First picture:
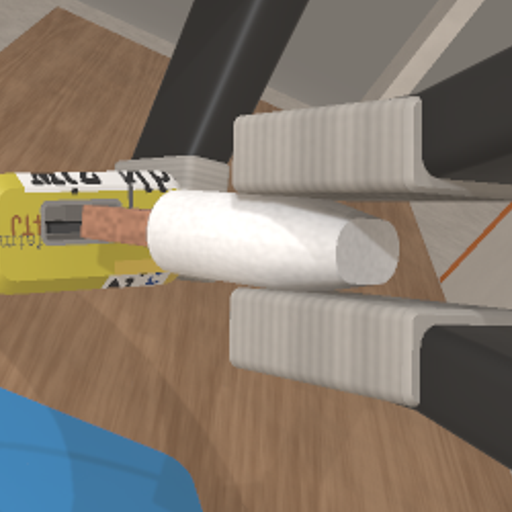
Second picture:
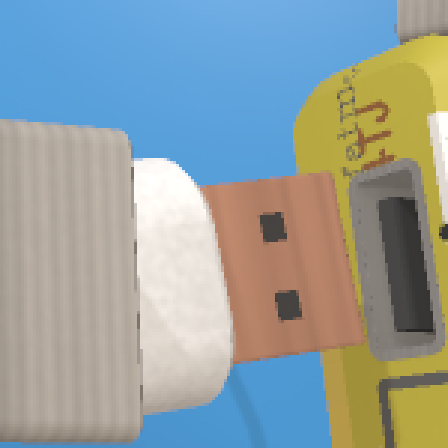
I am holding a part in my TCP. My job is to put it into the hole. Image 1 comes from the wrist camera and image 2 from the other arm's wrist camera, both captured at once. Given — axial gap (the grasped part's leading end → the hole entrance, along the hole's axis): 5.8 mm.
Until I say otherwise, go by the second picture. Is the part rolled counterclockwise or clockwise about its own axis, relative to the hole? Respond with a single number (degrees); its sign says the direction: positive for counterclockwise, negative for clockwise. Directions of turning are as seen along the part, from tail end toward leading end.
-5
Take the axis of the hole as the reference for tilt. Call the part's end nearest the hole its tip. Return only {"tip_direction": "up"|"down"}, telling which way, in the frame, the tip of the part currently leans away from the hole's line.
{"tip_direction": "up"}
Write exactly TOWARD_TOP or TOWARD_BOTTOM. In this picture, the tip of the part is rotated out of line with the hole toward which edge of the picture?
TOWARD_TOP
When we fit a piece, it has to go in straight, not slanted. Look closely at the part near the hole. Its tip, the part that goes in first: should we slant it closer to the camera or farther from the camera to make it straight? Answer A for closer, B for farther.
B
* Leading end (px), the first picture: (112, 222)
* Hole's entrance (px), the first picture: (82, 221)
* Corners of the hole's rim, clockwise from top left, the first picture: (44, 205), (117, 203), (119, 237), (45, 240)
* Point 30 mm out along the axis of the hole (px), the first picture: (262, 228)
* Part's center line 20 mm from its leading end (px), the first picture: (252, 238)
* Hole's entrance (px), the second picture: (395, 260)
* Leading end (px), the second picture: (328, 259)
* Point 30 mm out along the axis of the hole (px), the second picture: (21, 237)
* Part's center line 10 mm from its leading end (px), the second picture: (203, 276)
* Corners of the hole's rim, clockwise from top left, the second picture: (355, 184), (411, 166), (437, 343), (378, 352)
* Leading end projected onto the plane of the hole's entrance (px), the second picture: (395, 264)
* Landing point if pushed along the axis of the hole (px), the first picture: (83, 221)
